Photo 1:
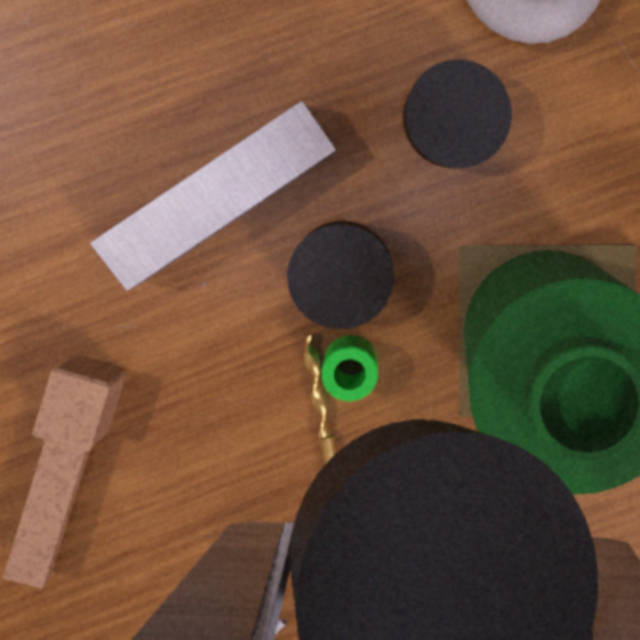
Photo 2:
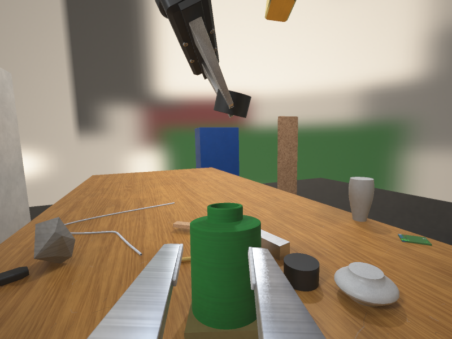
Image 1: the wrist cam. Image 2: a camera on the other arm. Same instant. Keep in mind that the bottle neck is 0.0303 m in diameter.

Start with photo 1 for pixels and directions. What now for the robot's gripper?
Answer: Tilt the held cap's rear end 17 degrees left and 10 degrees to the far side, pivoting on its leading end. Move the held cap 35.7 mm right and 17.9 mm to the far side. Then guide it straight on.
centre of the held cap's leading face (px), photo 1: (417, 546)
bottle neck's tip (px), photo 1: (589, 405)
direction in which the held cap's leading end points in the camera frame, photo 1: [-0.25, 0.11, 0.96]
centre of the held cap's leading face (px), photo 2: (229, 114)
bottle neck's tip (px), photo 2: (224, 205)
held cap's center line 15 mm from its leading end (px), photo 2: (233, 99)
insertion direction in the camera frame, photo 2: [0.02, 1.00, 0.02]
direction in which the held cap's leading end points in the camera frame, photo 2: [-0.23, 0.94, 0.25]
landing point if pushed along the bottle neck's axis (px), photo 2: (231, 198)
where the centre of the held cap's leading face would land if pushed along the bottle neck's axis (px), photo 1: (432, 375)
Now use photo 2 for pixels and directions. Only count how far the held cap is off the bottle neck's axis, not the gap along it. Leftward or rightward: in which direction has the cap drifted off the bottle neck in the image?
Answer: Rightward
